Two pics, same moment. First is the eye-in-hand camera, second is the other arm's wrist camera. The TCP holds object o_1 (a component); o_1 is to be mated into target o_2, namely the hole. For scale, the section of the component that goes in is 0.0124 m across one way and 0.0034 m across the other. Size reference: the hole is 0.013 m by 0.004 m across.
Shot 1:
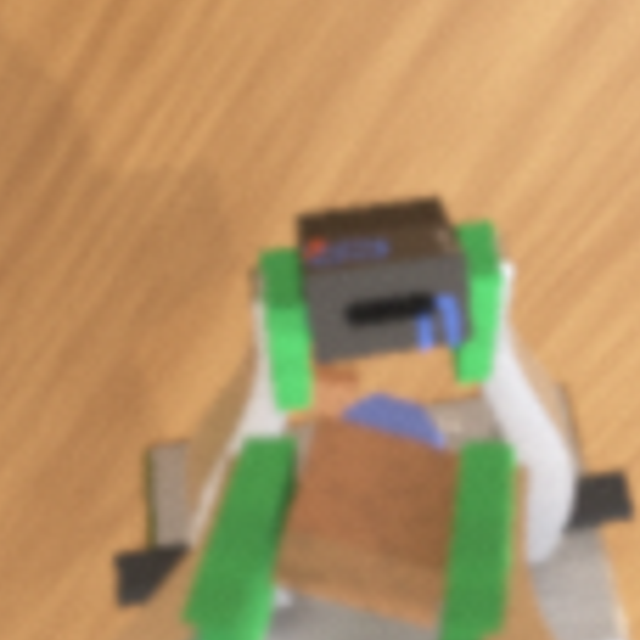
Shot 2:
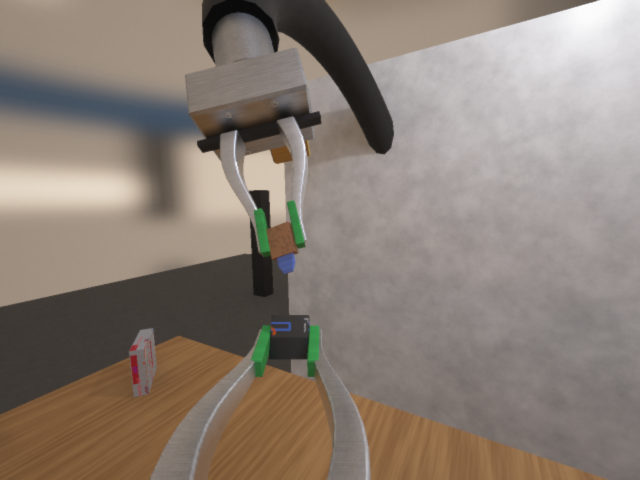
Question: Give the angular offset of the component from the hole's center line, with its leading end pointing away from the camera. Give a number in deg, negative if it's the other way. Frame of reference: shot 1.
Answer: 0
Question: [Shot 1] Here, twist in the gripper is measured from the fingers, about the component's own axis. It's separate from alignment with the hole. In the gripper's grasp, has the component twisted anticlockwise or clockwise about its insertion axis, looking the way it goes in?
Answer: Clockwise
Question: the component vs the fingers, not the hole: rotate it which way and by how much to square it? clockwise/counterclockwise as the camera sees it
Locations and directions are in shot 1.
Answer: counterclockwise, 16°
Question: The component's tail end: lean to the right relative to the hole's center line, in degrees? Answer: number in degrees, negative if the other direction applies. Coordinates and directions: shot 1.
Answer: -14
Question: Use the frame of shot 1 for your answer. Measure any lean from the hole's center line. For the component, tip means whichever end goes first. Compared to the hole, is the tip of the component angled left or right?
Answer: Right.
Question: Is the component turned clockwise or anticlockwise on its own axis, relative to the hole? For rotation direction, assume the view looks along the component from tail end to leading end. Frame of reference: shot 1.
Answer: clockwise
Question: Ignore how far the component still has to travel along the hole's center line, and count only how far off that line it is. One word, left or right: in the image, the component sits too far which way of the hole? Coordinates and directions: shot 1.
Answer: left
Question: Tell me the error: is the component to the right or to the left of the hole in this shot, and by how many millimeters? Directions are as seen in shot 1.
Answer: To the left, 3 millimeters
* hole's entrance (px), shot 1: (391, 309)
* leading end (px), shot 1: (396, 404)
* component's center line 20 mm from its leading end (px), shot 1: (376, 503)
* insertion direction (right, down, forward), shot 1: [-0.20, -0.23, 0.95]
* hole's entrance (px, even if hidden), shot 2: (291, 316)
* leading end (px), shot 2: (288, 272)
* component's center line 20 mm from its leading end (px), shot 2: (282, 244)
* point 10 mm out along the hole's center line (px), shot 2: (291, 300)
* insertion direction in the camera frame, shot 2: [0.00, 0.93, -0.38]
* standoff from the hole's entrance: 28 mm
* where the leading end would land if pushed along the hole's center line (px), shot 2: (286, 316)
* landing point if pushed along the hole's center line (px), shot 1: (370, 309)
